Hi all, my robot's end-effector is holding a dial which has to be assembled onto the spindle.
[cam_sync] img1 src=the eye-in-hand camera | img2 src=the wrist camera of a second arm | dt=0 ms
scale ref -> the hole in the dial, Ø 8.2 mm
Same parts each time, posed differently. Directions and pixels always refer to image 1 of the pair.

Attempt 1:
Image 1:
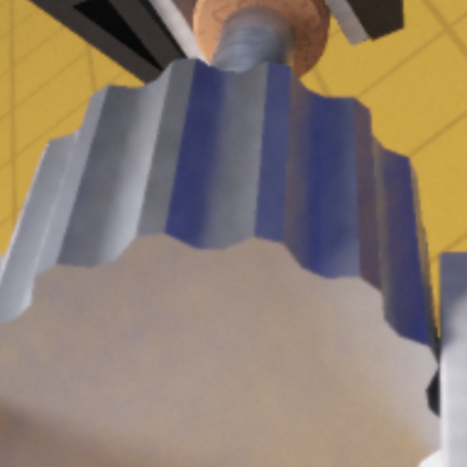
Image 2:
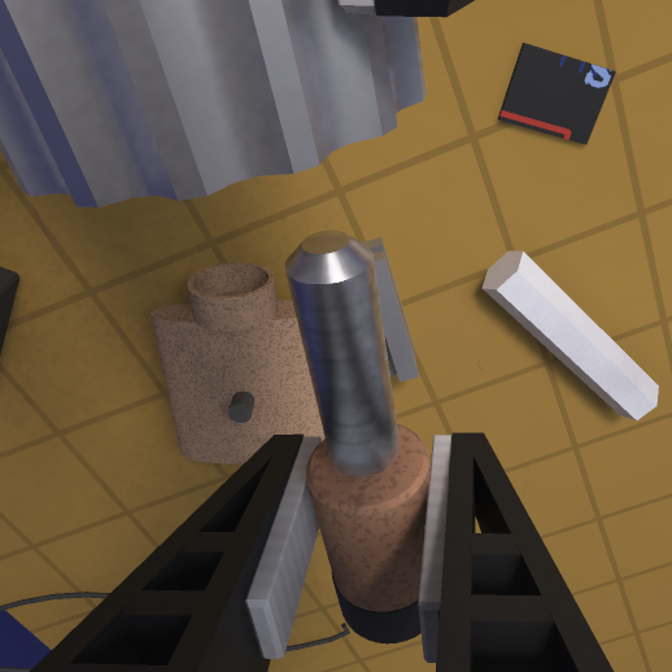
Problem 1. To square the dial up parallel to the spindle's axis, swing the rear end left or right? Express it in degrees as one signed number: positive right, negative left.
-3
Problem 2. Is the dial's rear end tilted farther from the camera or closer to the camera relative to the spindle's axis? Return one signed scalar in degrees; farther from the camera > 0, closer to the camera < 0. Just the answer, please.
-1
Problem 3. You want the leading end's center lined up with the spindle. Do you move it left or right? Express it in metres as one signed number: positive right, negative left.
-0.001

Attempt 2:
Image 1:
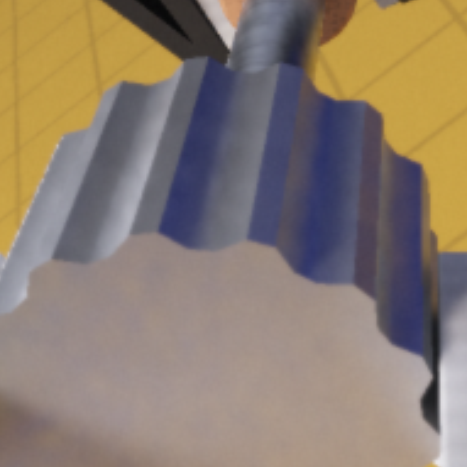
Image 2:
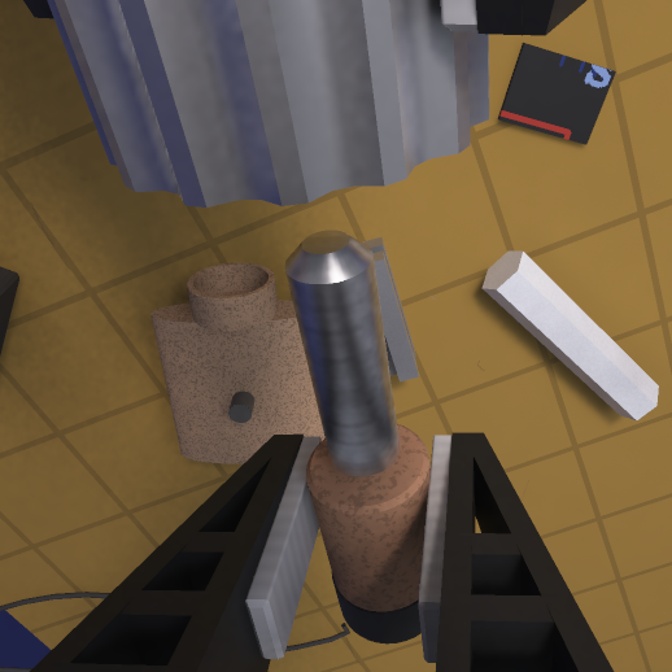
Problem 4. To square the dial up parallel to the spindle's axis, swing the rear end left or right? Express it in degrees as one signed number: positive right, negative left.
0
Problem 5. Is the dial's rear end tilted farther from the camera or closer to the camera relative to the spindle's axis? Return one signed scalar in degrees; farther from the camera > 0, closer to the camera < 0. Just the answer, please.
0
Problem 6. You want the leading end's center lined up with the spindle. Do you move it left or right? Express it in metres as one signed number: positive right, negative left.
0.000
